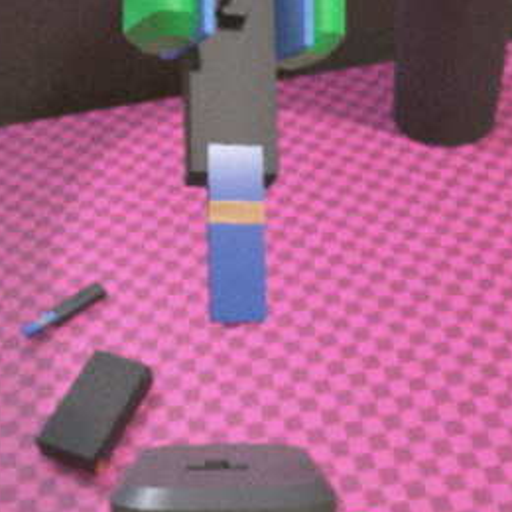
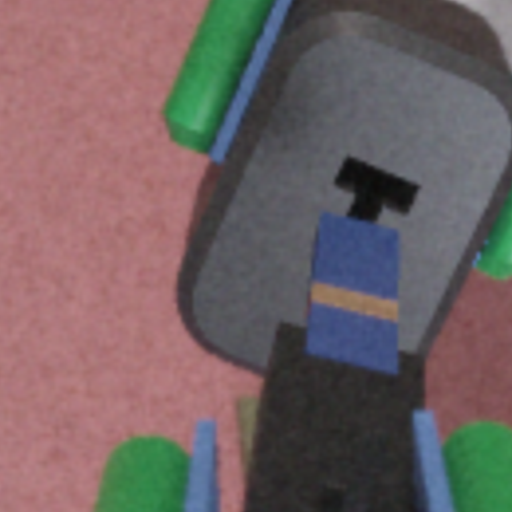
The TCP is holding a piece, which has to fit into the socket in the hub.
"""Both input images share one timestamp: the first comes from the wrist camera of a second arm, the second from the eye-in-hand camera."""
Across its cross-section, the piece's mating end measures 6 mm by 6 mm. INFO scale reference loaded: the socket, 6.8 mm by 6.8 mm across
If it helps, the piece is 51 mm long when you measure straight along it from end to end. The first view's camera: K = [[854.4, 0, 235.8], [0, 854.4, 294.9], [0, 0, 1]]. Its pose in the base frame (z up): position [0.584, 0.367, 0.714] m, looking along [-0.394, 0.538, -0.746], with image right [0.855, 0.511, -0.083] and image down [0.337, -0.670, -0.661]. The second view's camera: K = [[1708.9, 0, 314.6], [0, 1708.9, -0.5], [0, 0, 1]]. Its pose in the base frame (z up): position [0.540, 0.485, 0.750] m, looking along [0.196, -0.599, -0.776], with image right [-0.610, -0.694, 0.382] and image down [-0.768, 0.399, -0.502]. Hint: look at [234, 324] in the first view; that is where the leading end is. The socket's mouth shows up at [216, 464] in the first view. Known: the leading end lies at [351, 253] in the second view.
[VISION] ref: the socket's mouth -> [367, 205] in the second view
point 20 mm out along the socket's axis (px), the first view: [214, 282]
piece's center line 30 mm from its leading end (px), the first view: [228, 65]
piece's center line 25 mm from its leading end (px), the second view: [335, 454]
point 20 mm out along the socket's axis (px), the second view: [373, 301]
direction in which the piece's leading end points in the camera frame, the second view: [0.06, -0.35, 0.93]
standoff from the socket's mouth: 15 mm
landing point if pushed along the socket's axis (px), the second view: [348, 184]
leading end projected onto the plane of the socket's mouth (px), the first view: [236, 466]
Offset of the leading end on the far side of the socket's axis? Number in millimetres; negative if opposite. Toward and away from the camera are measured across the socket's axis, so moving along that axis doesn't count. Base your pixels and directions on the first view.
-1
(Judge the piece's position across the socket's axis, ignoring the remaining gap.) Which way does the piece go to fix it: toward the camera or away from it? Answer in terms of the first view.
Away from the camera, 1 mm.
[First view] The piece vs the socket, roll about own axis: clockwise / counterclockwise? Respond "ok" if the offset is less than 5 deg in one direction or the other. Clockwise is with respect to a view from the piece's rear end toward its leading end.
counterclockwise
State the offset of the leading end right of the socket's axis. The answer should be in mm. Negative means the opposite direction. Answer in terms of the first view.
2
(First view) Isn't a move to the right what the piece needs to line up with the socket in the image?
No
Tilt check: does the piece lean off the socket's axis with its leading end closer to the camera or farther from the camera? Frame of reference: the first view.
closer
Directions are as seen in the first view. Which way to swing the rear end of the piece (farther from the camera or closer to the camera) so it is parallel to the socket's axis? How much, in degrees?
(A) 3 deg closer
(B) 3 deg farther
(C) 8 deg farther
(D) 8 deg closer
D
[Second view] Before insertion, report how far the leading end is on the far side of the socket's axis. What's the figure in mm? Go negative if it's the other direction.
-2
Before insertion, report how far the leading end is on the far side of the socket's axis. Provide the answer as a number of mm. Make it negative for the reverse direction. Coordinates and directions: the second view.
-2
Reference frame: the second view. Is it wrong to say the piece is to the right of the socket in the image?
Yes
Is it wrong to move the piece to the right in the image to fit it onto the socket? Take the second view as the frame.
No
